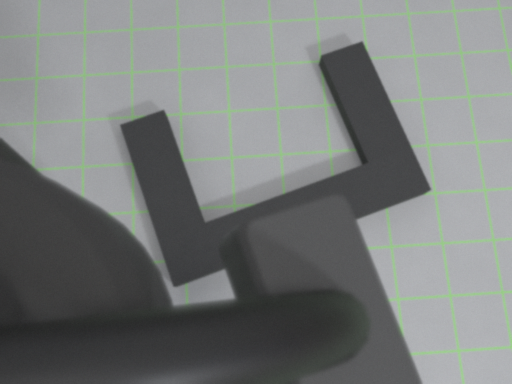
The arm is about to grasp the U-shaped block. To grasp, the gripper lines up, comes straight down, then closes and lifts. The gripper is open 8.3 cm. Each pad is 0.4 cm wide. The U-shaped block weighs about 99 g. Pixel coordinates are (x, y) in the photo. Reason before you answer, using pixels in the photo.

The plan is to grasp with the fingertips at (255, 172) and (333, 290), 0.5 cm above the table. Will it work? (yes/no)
Way in: clear.
The fingers overlap it by 0.8 cm from their tips.
Width at the pads: 2.8 cm
Once gripped, the pads press on it about 10° from head-on.
Weight: about 99 g
Center of mass: (280, 178), 2.6 cm horizontally from the middle of where it's gripped
The pads can hold that.
Answer: yes
